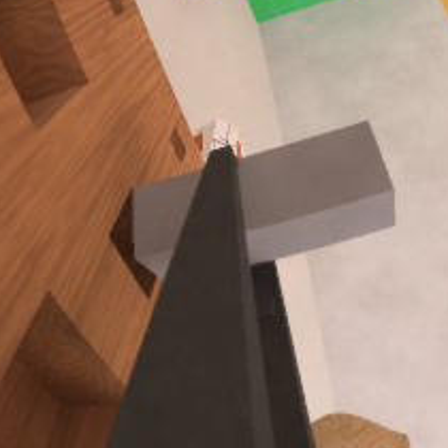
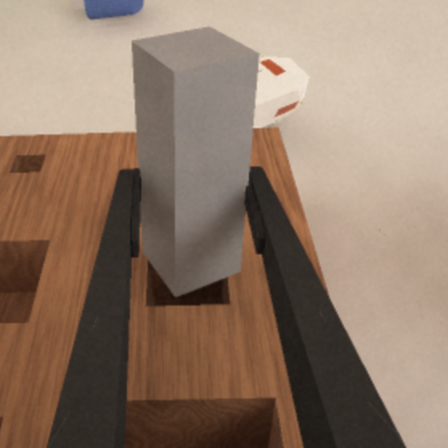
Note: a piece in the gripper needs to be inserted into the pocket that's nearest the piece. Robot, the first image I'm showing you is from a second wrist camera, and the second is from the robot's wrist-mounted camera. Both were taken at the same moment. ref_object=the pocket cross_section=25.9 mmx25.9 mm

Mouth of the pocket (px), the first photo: (140, 242)
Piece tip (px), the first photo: (150, 237)
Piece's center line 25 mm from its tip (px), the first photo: (226, 218)
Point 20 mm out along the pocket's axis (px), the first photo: (199, 228)
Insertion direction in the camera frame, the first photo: [-0.94, 0.30, 0.18]
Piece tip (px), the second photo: (190, 261)
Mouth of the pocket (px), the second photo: (187, 274)
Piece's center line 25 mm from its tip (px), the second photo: (191, 199)
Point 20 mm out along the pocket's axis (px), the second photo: (185, 228)
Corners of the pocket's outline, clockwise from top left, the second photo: (148, 247), (223, 245), (230, 304), (145, 306)
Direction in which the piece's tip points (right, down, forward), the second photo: [0.01, 0.82, 0.57]
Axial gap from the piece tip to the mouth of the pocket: 2.4 mm
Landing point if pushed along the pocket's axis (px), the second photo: (190, 266)
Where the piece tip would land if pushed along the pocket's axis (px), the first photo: (144, 238)
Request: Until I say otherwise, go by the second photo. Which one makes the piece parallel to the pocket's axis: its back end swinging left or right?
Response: Left
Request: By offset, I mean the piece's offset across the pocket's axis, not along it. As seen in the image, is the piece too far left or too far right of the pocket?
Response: Too far right
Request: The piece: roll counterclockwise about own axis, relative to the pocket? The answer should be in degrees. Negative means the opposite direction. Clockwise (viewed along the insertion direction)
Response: 27.9
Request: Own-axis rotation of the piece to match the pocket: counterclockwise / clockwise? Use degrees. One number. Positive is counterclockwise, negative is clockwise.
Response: -27.9
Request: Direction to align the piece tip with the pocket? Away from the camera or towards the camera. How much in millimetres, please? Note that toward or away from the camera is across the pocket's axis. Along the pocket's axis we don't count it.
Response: 3.4 mm towards
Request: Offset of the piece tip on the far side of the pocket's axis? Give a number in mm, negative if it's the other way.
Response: 3.4
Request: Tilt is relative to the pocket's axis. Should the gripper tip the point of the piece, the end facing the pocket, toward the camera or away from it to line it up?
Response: Away from it
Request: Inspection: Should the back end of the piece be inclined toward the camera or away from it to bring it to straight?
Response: The back end should be inclined 2.9° toward the camera.
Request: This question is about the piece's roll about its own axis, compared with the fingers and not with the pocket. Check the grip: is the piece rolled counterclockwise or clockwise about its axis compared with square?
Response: Counterclockwise
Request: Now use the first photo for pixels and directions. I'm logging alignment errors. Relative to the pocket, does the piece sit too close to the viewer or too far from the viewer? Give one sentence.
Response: It sits too far from the viewer.
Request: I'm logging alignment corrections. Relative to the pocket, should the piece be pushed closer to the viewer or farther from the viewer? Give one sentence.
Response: It should be pushed closer to the viewer.
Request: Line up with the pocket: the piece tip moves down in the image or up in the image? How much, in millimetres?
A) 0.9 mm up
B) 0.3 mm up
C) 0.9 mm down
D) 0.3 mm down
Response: C
